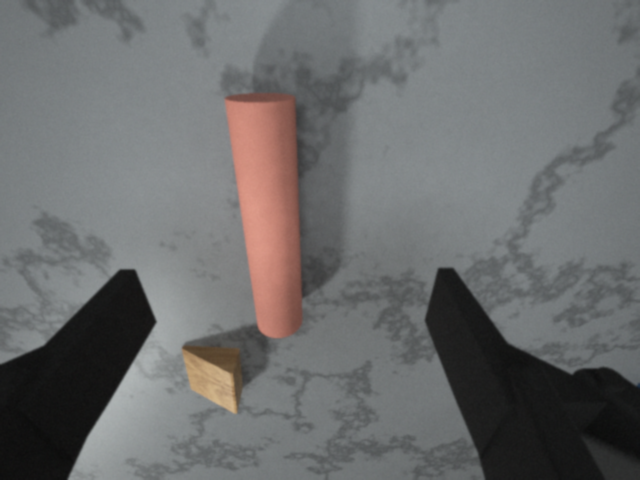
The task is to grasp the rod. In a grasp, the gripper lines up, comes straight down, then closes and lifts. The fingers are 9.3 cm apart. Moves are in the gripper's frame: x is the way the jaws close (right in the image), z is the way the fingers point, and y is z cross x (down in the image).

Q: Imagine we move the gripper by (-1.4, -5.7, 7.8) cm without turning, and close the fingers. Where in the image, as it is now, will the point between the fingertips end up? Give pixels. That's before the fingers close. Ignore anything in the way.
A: (264, 79)

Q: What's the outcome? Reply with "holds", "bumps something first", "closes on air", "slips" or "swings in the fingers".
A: holds
